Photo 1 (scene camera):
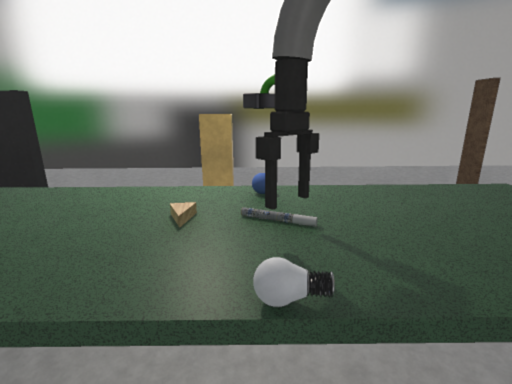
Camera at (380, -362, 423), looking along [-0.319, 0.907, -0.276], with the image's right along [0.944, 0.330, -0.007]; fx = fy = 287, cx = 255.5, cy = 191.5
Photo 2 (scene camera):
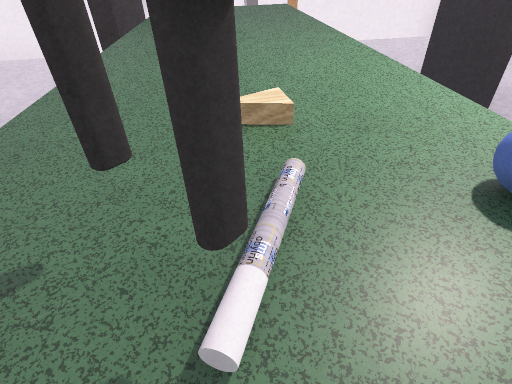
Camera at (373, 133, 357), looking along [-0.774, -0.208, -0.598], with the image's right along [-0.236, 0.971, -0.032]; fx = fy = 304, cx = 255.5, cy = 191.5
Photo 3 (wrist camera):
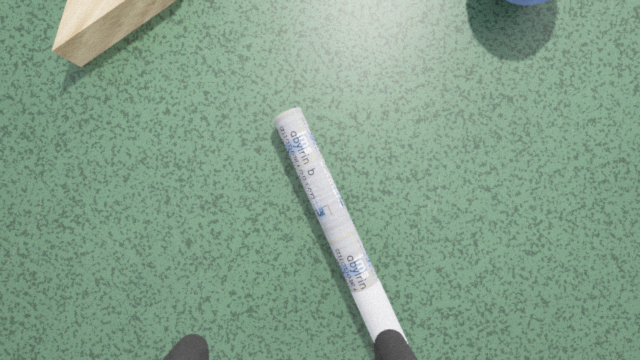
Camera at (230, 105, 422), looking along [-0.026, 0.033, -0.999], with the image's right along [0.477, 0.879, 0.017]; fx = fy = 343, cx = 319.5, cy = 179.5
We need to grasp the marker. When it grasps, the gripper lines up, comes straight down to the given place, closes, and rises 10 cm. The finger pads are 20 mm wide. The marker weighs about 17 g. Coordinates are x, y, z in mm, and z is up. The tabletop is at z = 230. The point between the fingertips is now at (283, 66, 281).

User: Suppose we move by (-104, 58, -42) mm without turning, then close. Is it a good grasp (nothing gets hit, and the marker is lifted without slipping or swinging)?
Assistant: No

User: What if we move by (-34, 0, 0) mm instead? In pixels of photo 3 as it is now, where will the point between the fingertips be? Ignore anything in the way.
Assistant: (252, 281)

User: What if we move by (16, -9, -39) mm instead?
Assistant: (295, 355)

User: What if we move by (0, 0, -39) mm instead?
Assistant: (296, 319)

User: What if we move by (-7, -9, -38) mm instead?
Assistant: (275, 317)

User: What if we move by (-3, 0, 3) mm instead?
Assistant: (287, 353)
